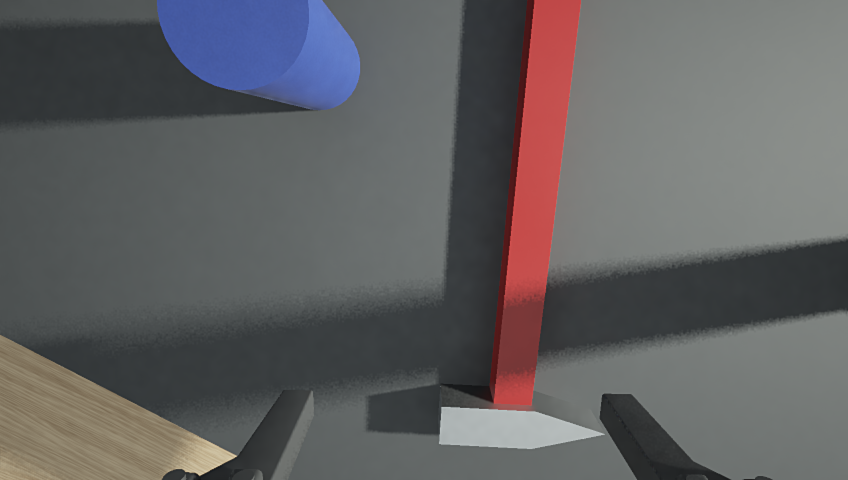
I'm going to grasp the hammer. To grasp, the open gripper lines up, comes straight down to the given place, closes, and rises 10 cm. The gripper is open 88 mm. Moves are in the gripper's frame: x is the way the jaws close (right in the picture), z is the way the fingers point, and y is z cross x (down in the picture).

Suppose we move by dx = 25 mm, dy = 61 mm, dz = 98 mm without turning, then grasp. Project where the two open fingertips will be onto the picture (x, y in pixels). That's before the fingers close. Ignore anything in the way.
(408, 399) and (567, 401)

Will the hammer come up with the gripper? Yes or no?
No

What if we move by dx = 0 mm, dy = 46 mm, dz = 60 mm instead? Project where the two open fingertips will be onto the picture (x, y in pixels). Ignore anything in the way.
(350, 416) and (541, 418)

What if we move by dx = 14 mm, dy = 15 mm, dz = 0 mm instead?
(360, 445) and (641, 448)
